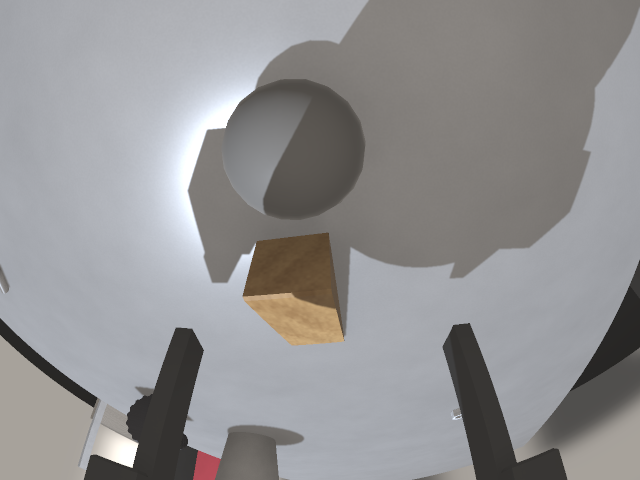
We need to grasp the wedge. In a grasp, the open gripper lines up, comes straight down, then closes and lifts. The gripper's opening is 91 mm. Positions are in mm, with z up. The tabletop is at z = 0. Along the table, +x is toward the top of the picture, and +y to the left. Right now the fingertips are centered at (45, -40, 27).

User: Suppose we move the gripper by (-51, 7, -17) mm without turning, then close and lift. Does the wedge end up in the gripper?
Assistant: No
